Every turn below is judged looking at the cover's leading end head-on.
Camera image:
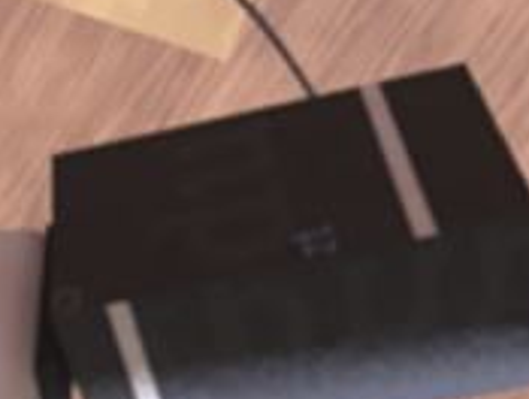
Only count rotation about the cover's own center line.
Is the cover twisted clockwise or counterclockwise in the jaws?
clockwise
